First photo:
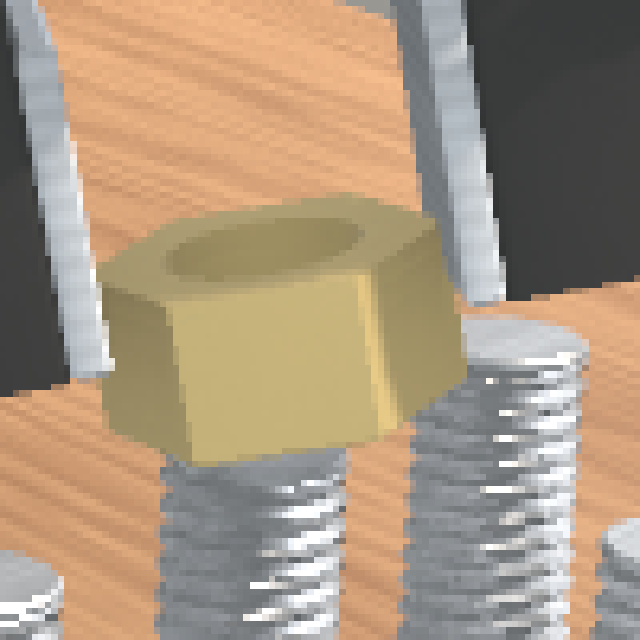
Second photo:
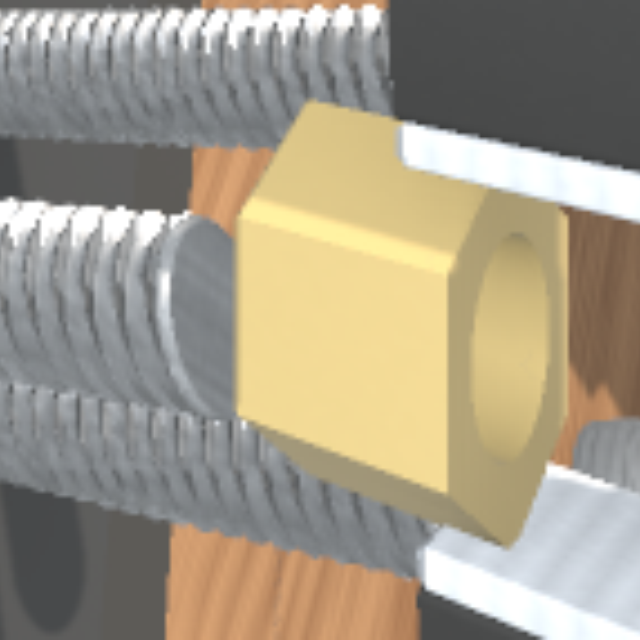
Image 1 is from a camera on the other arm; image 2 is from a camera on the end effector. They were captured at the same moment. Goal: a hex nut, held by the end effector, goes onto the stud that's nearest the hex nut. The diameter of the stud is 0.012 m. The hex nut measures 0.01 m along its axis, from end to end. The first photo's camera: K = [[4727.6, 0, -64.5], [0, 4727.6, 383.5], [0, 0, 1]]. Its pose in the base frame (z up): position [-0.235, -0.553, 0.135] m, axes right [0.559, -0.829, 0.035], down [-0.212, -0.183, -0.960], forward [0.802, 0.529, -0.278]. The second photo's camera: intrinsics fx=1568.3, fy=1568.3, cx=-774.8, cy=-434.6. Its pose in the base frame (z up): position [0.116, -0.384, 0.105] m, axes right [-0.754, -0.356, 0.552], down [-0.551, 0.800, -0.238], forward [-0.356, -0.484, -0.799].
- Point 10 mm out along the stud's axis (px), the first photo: (265, 289)

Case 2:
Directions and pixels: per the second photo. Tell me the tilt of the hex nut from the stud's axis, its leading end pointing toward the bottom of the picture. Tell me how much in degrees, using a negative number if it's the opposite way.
-11
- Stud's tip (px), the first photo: (256, 445)

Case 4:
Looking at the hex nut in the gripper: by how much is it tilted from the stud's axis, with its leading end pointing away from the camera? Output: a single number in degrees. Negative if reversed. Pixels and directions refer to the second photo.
-4

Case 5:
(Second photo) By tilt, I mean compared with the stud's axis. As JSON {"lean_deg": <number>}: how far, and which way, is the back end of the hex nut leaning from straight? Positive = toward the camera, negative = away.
{"lean_deg": -4}
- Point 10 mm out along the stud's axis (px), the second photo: (405, 342)
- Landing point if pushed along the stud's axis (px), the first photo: (284, 464)
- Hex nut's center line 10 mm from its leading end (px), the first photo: (262, 251)
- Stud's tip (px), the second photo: (218, 317)
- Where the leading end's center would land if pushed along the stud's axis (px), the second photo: (239, 276)

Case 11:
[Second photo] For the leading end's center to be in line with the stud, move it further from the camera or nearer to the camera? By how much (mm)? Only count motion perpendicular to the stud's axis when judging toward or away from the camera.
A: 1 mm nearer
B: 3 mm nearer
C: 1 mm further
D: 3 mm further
B
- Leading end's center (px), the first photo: (288, 407)
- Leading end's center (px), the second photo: (303, 283)
